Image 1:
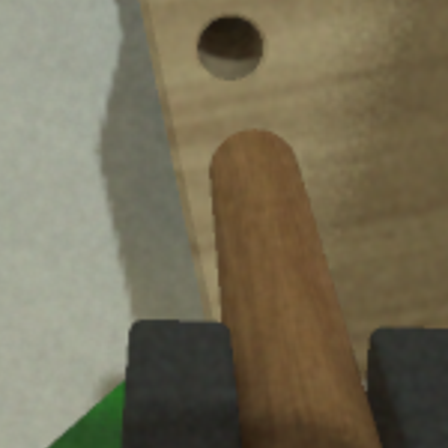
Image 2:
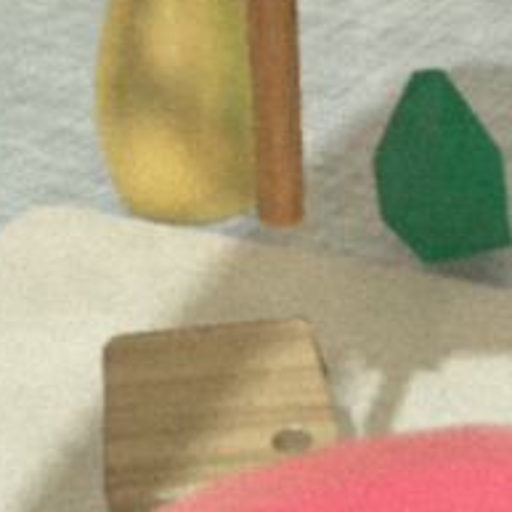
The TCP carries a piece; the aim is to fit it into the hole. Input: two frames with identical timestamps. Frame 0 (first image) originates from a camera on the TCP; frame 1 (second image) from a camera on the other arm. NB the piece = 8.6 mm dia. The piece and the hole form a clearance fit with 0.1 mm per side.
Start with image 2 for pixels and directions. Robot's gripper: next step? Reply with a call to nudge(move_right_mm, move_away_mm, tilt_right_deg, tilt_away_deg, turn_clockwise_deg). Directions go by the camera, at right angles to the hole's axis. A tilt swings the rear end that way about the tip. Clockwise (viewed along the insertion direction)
nudge(0.0, 0.0, 0, 0, 0)
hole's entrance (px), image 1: (230, 49)
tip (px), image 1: (254, 171)
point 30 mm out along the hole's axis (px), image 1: (242, 109)
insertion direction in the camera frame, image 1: [0.03, -0.26, 0.97]
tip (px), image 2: (281, 216)
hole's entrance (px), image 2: (292, 438)
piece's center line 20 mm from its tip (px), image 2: (276, 111)
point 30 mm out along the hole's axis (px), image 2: (286, 317)
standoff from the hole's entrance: 51.9 mm
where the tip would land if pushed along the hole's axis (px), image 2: (292, 438)
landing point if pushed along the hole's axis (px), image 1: (230, 49)
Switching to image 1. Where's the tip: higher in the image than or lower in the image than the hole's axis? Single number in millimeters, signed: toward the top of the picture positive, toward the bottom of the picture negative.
0.0
